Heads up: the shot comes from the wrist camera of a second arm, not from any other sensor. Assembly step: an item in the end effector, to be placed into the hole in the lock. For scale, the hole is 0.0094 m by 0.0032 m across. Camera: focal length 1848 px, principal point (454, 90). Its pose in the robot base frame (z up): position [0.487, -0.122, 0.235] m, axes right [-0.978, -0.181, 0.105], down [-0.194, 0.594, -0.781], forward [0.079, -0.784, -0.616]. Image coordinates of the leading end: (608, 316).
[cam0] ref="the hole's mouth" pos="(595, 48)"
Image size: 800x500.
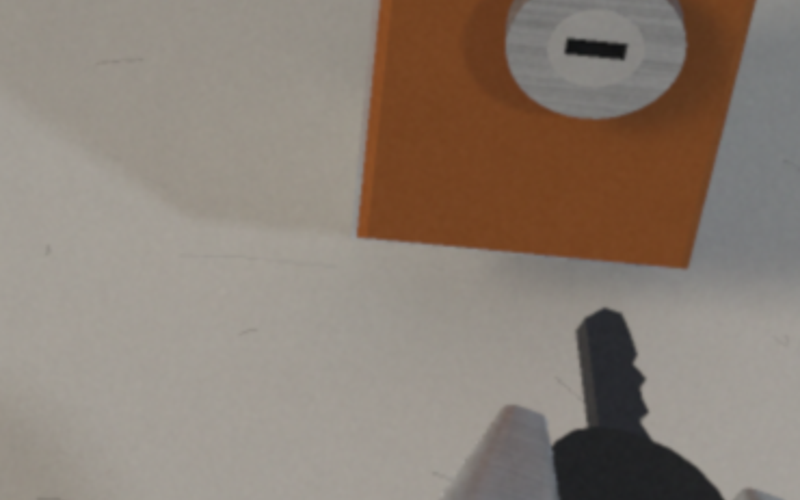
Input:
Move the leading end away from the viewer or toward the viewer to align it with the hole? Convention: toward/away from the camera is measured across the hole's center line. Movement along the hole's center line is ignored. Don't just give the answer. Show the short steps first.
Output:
Leading end at (608, 316), hole at (595, 48)
Gap along the axis ≈ 57.4 mm
Pushed straight in, it lands at (593, 45)
Its miss has a component of 3.3 px toward the viewer
Scale that way ≈ 5.3 px/mm
Offset = 3.3 / 5.3 = 0.6 mm
=> Away
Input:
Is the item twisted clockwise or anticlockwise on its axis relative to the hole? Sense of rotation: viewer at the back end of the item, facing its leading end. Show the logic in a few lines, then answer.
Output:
Across its leading end, its midline runs from (599, 313) to (617, 319)
Matched to the hole, that would run from (598, 316) to (618, 317)
So it's rolled about 19° clockwise
=> Clockwise
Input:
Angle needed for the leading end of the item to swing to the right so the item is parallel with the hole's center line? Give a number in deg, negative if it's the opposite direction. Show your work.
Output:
Leading end at (608, 316)
20 mm back along its center line: (625, 438)
If it were straight, that would be at (615, 437)
The difference has a component of 10.4 px to the right
At about 8.48 px/mm, that's 10.4 / 8.48 = 1.2 mm
Its back end leans asin(1.2 / 20) = 3° that way, so its leading end points to the left
=> +3
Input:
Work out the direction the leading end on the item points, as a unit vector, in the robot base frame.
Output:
[0.22, -0.98, 0.00]
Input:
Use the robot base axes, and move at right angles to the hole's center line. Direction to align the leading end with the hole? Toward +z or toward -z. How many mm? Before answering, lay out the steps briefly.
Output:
Move to the right ≈ 0.4 mm, along [-0.97, -0.15, 0.20]
Move away from the viewer ≈ 0.6 mm, along [-0.19, -0.03, -0.98]
z: 0.4 × 0.2 + 0.6 × -0.98 = -0.5 mm
=> -z, 0.5 mm
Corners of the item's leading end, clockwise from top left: (604, 307), (622, 313), (612, 325), (594, 320)
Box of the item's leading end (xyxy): [594, 307, 622, 325]
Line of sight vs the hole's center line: 37 deg
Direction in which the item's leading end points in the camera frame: [-0.04, -0.63, 0.78]
